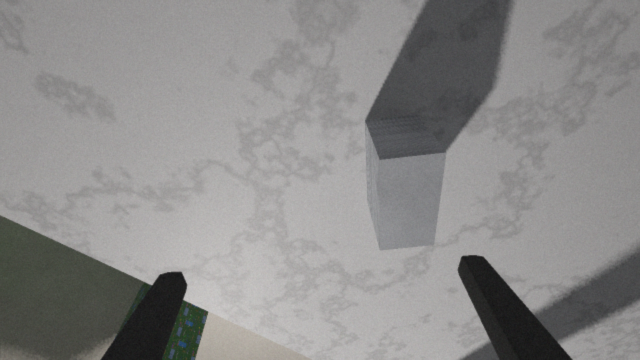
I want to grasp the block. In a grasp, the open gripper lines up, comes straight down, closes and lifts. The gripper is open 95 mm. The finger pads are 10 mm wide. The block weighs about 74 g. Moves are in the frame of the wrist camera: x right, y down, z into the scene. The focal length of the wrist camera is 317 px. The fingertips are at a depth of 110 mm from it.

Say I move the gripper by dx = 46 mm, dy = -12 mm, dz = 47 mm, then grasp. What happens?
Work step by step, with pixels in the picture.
Open fingertips: (317, 224) and (509, 214)
Their height above the table: 52 mm
Way in: clear.
Between the pads: nothing. They close 8 mm short of it.
Answer: The fingers miss it, and close on air.
